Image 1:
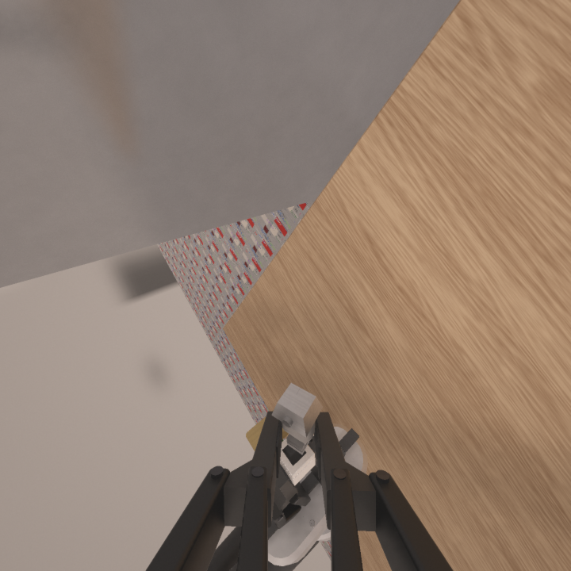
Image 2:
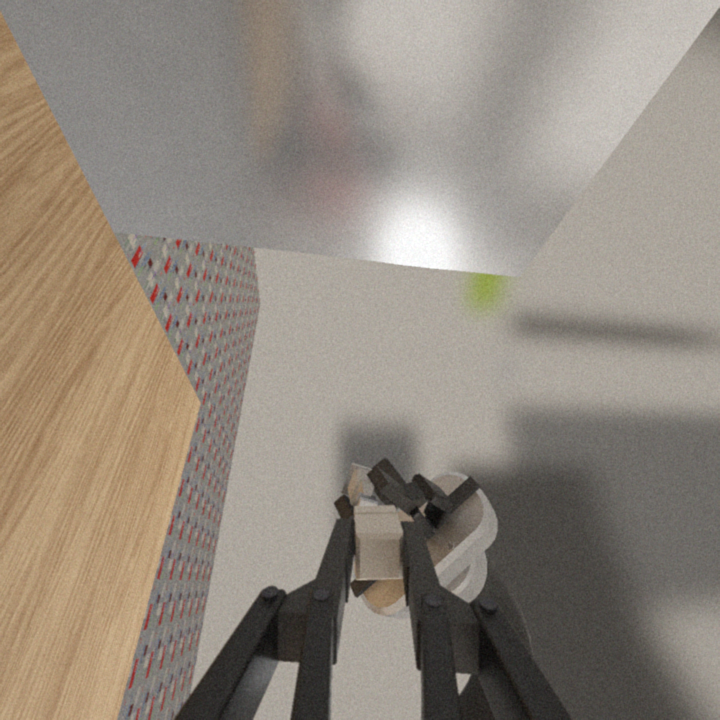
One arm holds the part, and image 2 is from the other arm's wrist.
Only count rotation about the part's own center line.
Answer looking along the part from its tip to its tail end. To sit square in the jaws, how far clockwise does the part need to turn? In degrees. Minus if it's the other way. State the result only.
32
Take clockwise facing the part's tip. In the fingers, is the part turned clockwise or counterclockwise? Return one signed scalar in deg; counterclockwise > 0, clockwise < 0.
32
